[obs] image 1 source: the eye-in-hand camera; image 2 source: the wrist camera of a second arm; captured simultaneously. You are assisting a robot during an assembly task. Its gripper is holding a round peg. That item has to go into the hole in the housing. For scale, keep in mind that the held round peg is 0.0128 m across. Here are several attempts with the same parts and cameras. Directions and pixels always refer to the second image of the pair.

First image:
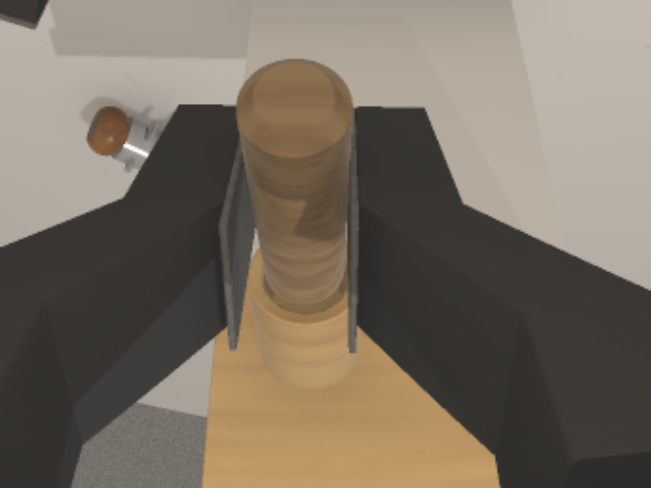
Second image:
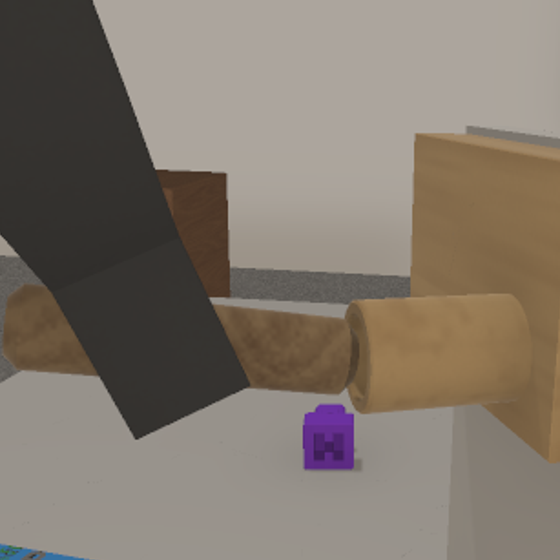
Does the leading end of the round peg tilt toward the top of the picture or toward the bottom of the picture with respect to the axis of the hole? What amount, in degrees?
down, 9°

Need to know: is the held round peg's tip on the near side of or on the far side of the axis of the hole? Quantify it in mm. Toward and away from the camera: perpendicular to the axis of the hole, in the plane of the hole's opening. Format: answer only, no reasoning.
near side, 0.2 mm

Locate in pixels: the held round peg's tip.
(351, 357)

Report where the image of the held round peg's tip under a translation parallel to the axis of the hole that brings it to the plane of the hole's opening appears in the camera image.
(356, 357)

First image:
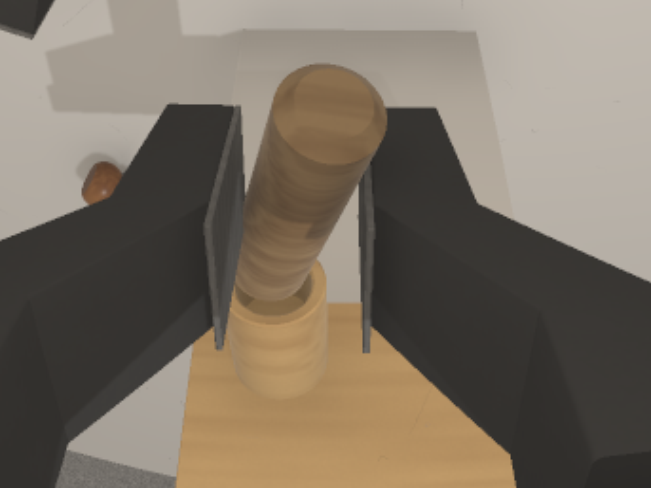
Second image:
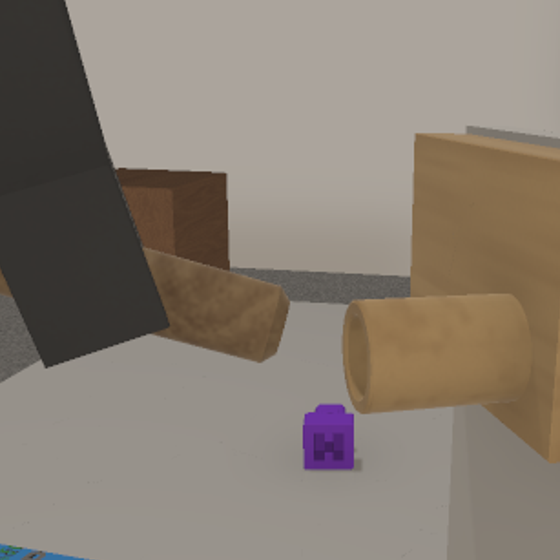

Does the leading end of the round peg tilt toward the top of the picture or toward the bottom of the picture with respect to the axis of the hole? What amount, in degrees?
down, 19°

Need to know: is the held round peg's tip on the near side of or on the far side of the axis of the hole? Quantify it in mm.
near side, 1.6 mm

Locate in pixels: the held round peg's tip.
(282, 328)

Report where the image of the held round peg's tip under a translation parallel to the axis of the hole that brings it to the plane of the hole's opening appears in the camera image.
(356, 324)

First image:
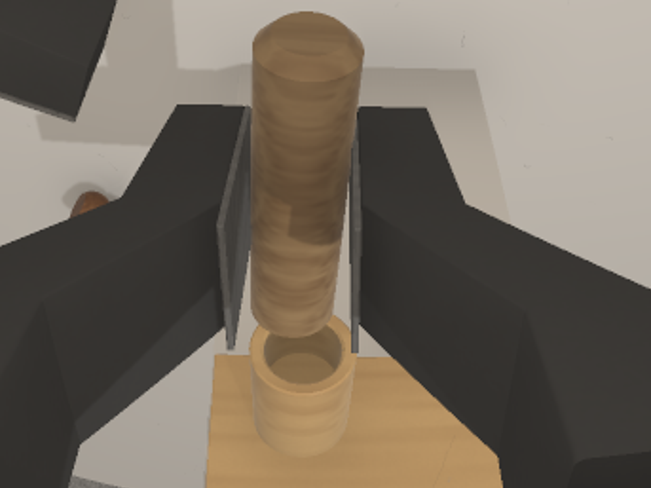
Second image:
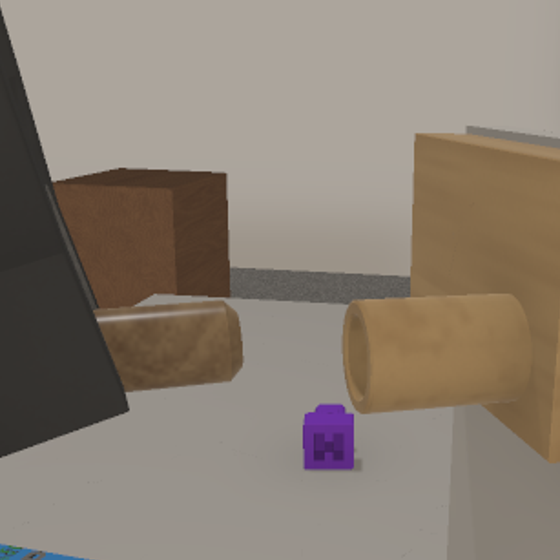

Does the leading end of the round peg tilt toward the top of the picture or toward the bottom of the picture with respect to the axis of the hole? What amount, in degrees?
up, 2°

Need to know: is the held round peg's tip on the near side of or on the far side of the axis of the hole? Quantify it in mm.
near side, 3.4 mm

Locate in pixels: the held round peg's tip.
(239, 339)

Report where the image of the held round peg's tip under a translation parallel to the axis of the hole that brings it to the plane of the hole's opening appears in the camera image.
(359, 332)

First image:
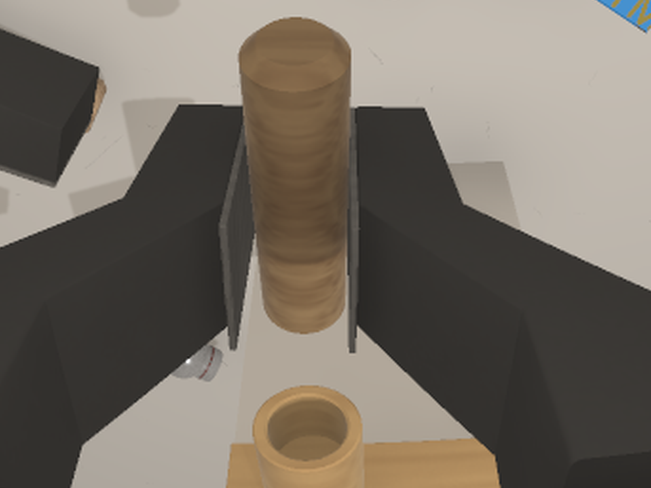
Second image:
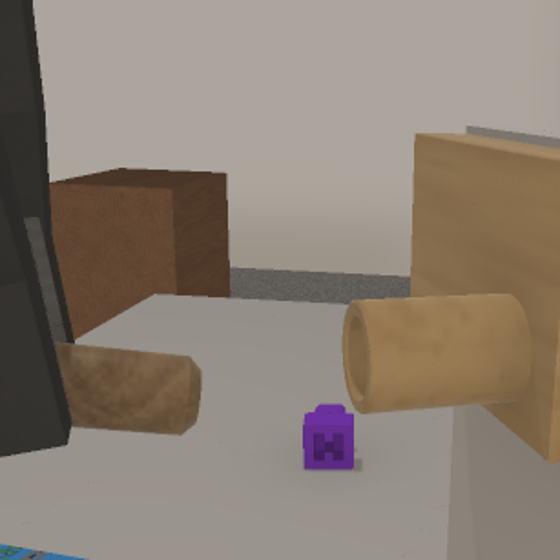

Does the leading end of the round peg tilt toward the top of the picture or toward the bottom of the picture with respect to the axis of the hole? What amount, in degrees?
down, 10°

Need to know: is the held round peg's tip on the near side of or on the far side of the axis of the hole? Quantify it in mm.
far side, 2.7 mm

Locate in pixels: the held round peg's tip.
(197, 396)

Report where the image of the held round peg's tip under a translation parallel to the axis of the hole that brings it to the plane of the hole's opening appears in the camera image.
(353, 385)
